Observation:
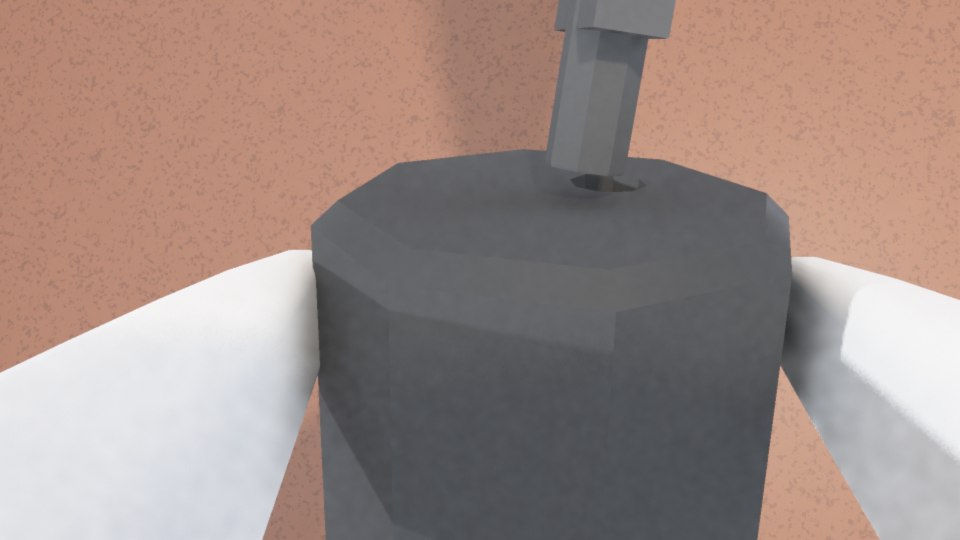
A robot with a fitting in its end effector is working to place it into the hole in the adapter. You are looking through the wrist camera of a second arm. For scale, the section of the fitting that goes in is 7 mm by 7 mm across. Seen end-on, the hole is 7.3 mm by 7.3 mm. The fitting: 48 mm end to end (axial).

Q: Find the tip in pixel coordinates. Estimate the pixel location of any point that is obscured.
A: (583, 169)

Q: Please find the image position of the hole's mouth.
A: (607, 182)

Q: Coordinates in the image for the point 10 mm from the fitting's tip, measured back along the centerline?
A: (602, 60)

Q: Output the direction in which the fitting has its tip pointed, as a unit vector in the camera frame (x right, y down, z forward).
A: [-0.14, 0.97, 0.21]

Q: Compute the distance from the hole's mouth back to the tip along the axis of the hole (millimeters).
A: 3 mm

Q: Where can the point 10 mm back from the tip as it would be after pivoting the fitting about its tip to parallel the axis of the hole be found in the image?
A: (589, 59)

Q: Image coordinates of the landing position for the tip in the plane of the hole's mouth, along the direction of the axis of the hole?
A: (582, 203)

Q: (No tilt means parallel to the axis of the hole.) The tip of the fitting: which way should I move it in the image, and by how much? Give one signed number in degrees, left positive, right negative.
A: -6°

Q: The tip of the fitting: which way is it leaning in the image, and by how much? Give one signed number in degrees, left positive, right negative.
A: 6°

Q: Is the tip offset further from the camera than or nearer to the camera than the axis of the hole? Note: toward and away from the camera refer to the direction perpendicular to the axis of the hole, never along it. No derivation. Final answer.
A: nearer

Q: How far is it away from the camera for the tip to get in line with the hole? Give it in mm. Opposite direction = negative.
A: +8

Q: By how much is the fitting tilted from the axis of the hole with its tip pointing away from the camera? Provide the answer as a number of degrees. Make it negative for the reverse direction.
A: -8

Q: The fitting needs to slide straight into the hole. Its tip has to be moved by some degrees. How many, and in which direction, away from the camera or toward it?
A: 8 degrees, away from the camera.

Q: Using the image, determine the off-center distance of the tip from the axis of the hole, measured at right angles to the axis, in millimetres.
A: 9 mm
